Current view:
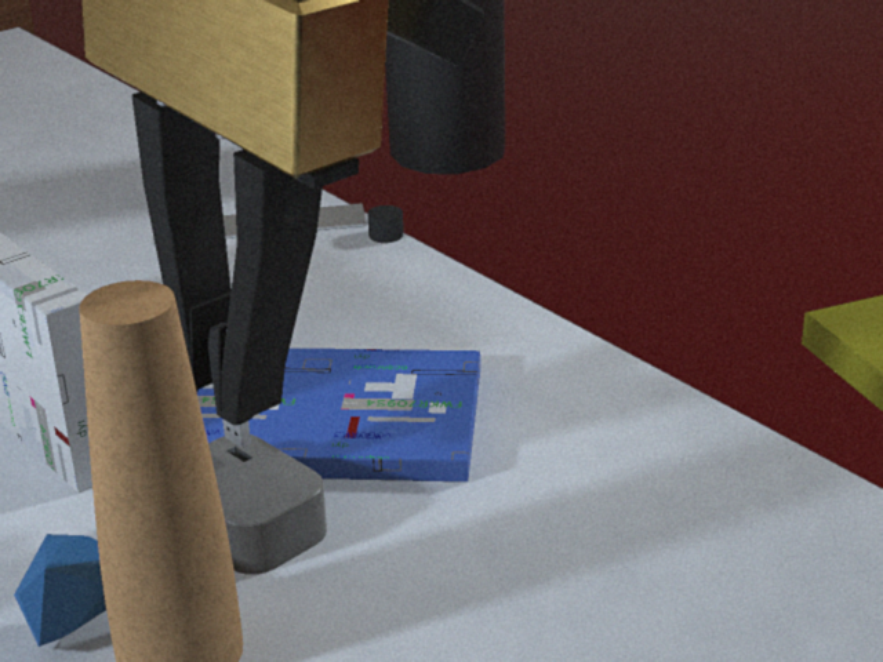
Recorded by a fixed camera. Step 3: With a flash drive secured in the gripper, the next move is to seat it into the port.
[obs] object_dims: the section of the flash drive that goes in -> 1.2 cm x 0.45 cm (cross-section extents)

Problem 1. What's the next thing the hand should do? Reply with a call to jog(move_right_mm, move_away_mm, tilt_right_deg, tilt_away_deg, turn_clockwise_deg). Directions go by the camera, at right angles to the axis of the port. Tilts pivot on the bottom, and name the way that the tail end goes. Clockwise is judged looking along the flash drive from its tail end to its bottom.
jog(0.0, 0.0, 0, 0, 0)
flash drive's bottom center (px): [238, 440]
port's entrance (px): [239, 454]
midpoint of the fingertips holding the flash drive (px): [229, 391]
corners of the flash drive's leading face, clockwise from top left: [224, 437], [233, 433], [251, 444], [242, 448]
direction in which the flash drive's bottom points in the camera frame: [0.03, 0.87, 0.50]
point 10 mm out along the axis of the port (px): [237, 433]
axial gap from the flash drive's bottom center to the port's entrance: 6.5 mm
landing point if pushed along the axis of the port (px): [239, 454]
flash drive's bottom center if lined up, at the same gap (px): [238, 440]
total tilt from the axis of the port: 0°
